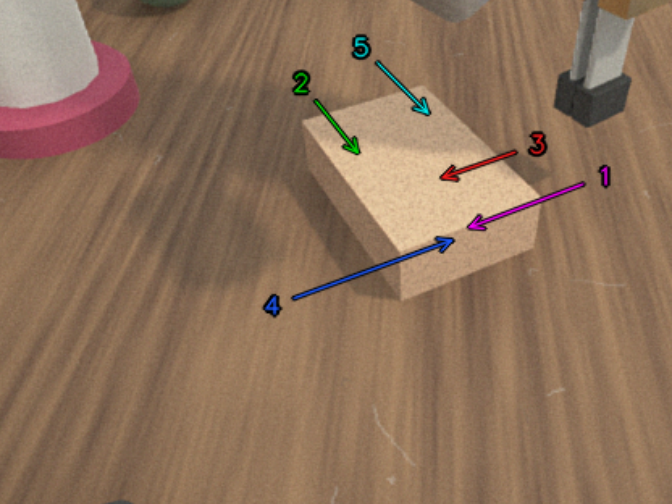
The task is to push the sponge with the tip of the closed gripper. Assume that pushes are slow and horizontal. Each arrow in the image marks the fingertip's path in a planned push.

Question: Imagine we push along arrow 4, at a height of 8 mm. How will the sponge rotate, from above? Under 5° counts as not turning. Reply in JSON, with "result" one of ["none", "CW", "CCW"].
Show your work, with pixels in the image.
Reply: The push goes from (293, 298) to (451, 240).
In the image, it goes mostly right.
The center of mass is at (413, 182). Projected to the push's height, it's at (413, 191).
The push's line passes below the center of mass.
Pushing right, below the center of mass, turns it counterclockwise.
Answer: {"result": "CCW"}
